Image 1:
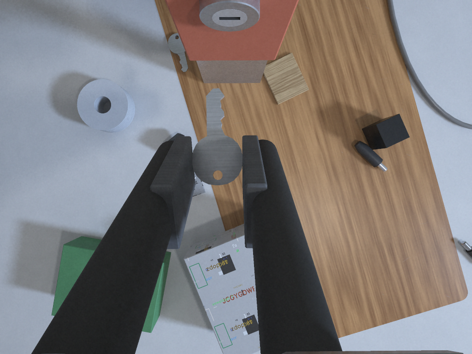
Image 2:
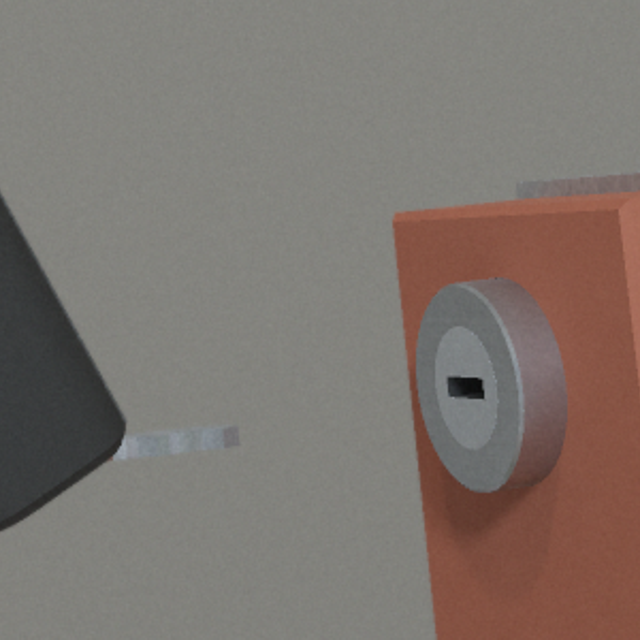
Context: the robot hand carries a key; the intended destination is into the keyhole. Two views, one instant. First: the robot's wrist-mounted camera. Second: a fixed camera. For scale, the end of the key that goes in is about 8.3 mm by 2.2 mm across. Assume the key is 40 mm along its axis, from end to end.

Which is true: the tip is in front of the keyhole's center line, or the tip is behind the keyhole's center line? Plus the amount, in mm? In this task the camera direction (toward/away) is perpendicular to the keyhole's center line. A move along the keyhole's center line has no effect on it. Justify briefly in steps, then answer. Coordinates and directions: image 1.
Image 1: tip at (216, 89), keyhole at (229, 18)
Image 2: tip at (234, 435), keyhole at (465, 387)
Let g be the gap along the axis, d the offset away from image 1's camera, and s the offset to the right in image 1
s ≈ -5.8 mm
In image 1 it looks 25.9 mm out along the axis: 0.9 g + 0.44 d + 0.01 s = 25.9
In image 2 it looks 1.6 mm across the axis (down is positive): 0.99 d + 0.13 s = 1.6
Solving: g = 27.7 mm, d = 2.4 mm
Answer: behind, 2.4 mm
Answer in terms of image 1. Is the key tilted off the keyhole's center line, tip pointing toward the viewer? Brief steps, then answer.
If it were straight, the key would be seen about 76° from end-on
It's seen about 74° from end-on
Its tail end leans 76 - 74 = 2° toward the viewer, so its tip points away from the viewer
Answer: no
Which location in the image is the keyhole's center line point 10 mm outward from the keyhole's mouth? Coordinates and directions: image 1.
(229, 43)
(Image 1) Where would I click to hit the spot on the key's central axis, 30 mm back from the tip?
(217, 161)
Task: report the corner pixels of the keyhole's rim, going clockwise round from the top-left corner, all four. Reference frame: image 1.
(219, 16), (240, 16), (240, 19), (219, 19)
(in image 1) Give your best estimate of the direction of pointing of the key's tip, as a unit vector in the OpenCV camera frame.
[-0.02, -1.00, -0.01]
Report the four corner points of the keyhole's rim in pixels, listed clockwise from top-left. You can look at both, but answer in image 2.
(446, 376), (482, 378), (485, 399), (448, 396)
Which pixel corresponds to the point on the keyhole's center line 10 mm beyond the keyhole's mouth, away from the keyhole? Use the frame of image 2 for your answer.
(391, 398)
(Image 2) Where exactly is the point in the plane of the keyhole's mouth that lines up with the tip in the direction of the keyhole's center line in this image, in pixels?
(442, 404)
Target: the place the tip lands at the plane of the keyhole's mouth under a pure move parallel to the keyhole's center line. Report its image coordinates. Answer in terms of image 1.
(215, 21)
